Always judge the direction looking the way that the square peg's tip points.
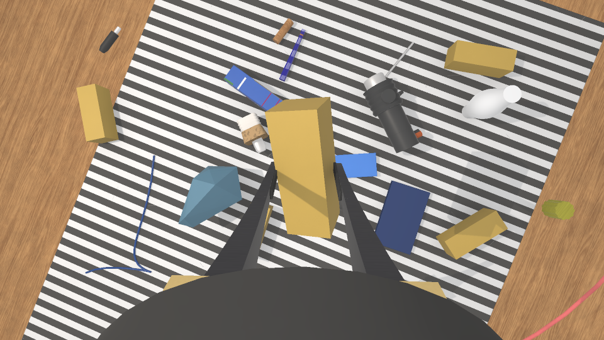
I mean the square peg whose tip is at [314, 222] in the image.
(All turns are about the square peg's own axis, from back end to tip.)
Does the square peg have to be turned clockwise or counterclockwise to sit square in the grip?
Counterclockwise
